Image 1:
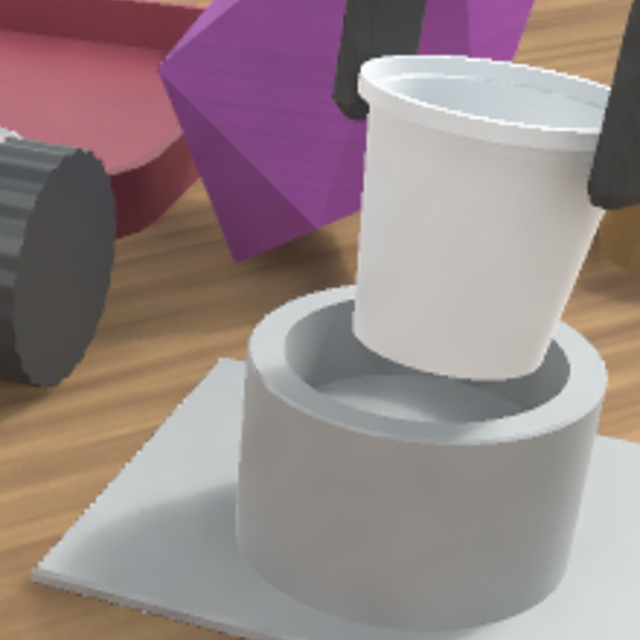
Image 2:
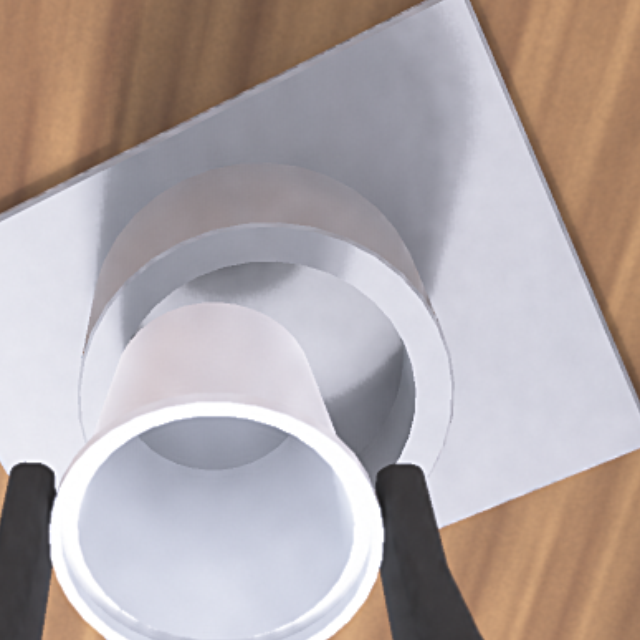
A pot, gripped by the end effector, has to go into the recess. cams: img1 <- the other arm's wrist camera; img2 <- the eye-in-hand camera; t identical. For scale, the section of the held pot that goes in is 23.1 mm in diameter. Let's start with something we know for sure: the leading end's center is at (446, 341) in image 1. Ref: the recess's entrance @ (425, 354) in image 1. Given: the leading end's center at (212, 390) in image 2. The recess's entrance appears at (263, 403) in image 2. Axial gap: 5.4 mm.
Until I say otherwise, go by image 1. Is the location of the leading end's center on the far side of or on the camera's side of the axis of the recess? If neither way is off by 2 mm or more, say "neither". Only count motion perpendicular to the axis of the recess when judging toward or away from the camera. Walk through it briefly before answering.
Image 1: leading end at (446, 341), recess at (425, 354)
Image 2: leading end at (212, 390), recess at (263, 403)
Let g be the gap along the axis, d the offset away from image 1's camera, and s the offset to the right in image 1
s ≈ 2.4 mm
In image 1 it looks 1.8 mm out along the axis: 0.9 g + 0.43 d = 1.8
In image 2 it looks -2.1 mm out along the axis: 0.41 g + 0.78 d + 0.47 s = -2.1
Solving: g = 5.3 mm, d = -6.9 mm
So: camera's side
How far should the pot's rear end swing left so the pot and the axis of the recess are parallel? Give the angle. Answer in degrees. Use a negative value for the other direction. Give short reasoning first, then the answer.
Leading end at (446, 341)
20 mm back along its center line: (485, 178)
If it were straight, that would be at (470, 181)
The difference has a component of 14.4 px right
At about 8.89 px/mm, that's 14.4 / 8.89 = 1.6 mm
Its rear end leans asin(1.6 / 20) = 5° that way, so its leading end points left
So: 5
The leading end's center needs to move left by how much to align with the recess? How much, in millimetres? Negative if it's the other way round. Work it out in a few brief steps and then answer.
Leading end at (446, 341), recess at (425, 354)
Gap along the axis ≈ 5.4 mm
Pushed straight in, it lands at (441, 381)
Its miss has a component of 19.5 px right
Scale that way ≈ 8.11 px/mm
Offset = 19.5 / 8.11 = 2.4 mm
So: 2.4
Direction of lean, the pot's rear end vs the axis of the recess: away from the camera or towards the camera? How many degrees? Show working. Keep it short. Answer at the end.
Leading end at (446, 341)
20 mm back along its center line: (485, 178)
If it were straight, that would be at (470, 181)
The difference has a component of 6.2 px away from the camera
At about 3.09 px/mm, that's 6.2 / 3.09 = 2.0 mm
Its rear end leans asin(2.0 / 20) = 6° that way, so its leading end points towards the camera
So: away, 6 degrees
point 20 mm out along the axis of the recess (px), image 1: (446, 202)
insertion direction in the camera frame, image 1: [-0.01, 0.81, 0.59]
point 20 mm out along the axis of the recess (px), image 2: (271, 478)
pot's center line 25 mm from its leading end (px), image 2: (214, 516)
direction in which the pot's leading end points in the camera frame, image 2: [0.09, -0.51, 0.86]
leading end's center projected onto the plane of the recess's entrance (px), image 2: (212, 372)
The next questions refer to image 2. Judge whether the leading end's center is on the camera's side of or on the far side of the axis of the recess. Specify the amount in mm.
camera's side, 4.5 mm
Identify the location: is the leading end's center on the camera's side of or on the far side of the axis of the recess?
camera's side
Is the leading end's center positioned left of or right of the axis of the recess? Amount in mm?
left, 5.9 mm
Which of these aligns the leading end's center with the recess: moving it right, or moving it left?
right
